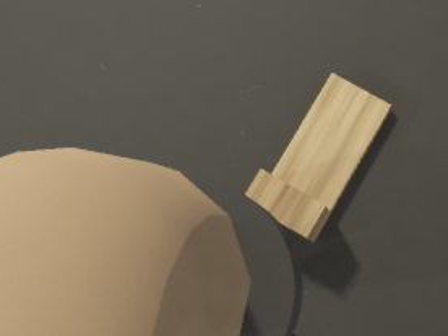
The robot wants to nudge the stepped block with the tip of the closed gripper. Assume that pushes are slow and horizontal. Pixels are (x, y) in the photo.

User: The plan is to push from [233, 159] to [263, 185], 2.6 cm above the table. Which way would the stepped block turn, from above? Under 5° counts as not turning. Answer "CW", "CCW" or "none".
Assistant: CCW
